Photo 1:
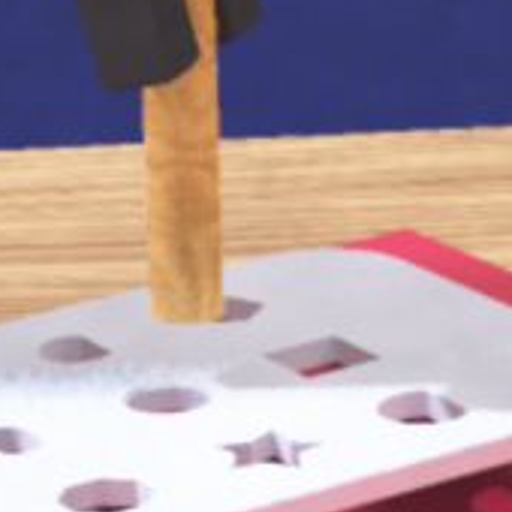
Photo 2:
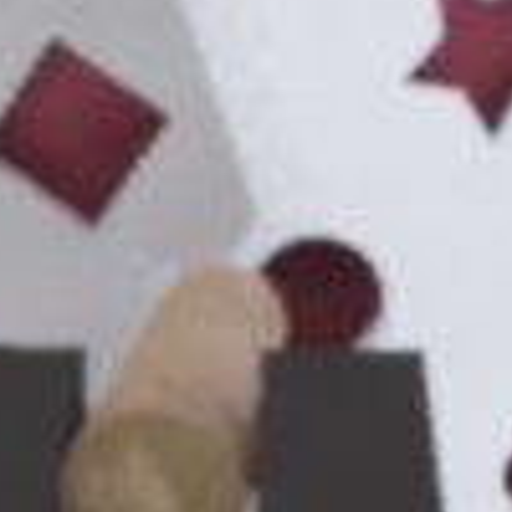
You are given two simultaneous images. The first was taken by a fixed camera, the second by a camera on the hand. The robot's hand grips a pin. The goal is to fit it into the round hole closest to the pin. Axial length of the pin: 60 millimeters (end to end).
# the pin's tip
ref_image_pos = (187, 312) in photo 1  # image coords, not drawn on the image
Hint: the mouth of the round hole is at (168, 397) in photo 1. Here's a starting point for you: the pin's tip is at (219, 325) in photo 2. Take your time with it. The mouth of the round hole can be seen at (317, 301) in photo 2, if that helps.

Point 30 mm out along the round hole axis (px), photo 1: (154, 215)
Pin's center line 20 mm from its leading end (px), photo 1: (183, 190)
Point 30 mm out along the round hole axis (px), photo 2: (322, 375)
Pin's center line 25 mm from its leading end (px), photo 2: (197, 383)
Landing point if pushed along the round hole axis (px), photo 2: (224, 301)
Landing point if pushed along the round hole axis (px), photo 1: (192, 378)
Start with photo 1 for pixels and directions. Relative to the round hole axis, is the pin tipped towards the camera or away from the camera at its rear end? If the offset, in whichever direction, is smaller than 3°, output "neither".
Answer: neither
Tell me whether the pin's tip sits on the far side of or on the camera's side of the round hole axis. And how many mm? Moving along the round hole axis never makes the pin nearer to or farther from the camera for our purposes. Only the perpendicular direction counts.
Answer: 8.0 mm to the far side
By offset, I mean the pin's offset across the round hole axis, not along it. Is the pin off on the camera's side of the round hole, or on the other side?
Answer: the other side
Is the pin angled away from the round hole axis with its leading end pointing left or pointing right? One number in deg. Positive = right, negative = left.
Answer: -2
